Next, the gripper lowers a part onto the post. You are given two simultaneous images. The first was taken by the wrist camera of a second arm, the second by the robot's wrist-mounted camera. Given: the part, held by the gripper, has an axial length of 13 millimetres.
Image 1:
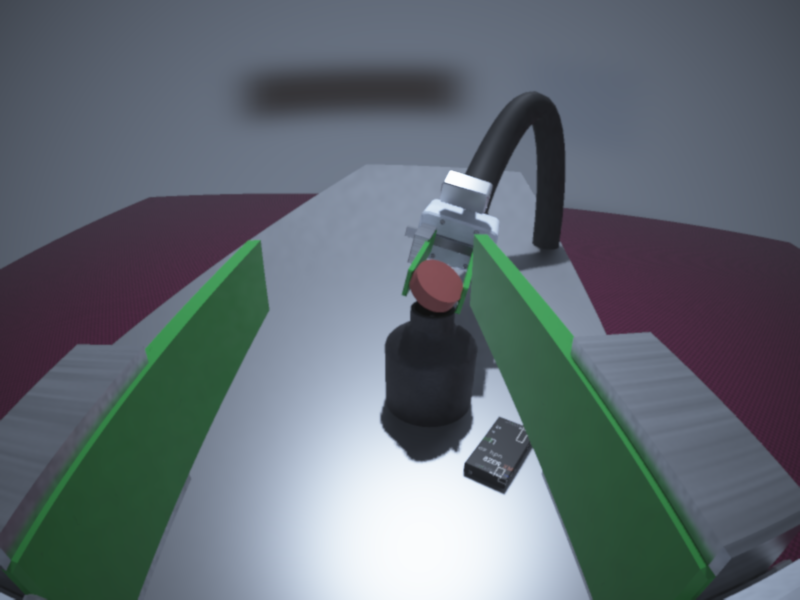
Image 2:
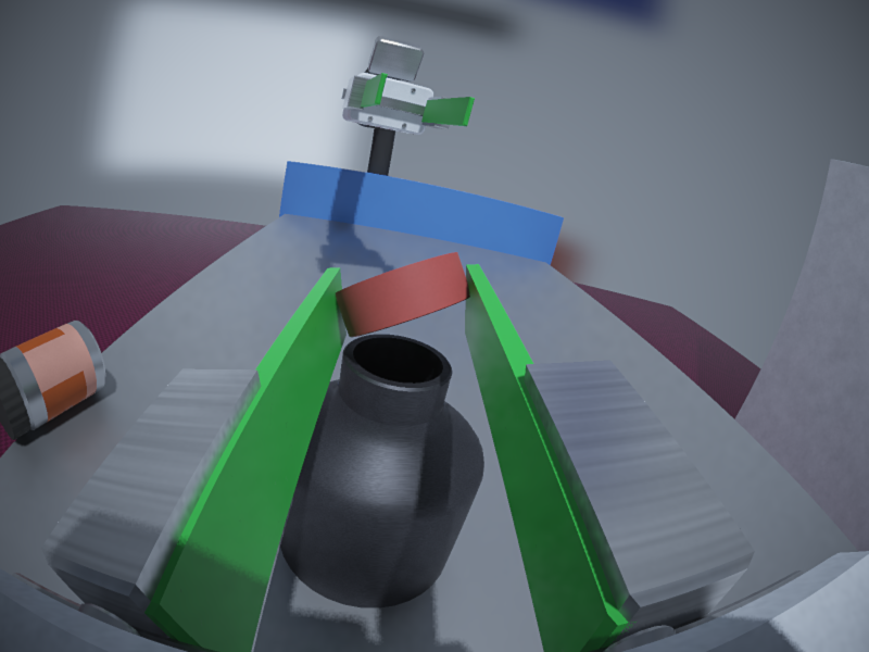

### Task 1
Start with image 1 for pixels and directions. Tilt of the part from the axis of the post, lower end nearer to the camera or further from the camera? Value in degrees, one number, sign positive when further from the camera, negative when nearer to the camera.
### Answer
24
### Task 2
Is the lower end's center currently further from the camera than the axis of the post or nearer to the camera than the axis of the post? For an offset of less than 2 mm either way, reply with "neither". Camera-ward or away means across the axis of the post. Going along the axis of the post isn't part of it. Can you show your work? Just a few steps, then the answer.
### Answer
Image 1: lower end at [432, 290], post at [432, 307]
Image 2: lower end at [410, 315], post at [398, 358]
Let g be the gap along the axis, d the offset away from image 1's camera, and s the offset to the right in image 1
s ≈ -1.0 mm
In image 1 it looks 12.6 mm out along the axis: 0.89 g + 0.46 d = 12.6
In image 2 it looks 13.0 mm out along the axis: 0.88 g - 0.46 d - 0.1 s = 13.0
Solving: g = 14.4 mm, d = -0.5 mm
=> neither
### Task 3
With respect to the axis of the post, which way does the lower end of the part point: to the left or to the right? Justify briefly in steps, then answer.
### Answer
Lower end at [432, 290]
10 mm back along its center line: [438, 283]
If it were straight, that would be at [432, 278]
The difference has a component of 5.9 px to the right
At about 1.35 px/mm, that's 5.9 / 1.35 = 4.4 mm
Its tail end leans asin(4.4 / 10) = 26° that way, so its lower end points to the left
=> left
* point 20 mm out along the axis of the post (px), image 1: [433, 283]
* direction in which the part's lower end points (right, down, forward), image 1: [-0.41, 0.55, 0.73]
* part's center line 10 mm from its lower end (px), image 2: [399, 284]
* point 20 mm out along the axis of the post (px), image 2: [410, 298]
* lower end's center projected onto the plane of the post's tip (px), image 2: [401, 357]
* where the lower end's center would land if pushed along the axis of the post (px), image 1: [431, 307]
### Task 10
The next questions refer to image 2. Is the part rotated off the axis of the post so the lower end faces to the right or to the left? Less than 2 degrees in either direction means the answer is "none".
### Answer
right
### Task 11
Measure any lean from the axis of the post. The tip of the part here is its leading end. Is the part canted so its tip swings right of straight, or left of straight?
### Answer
Right
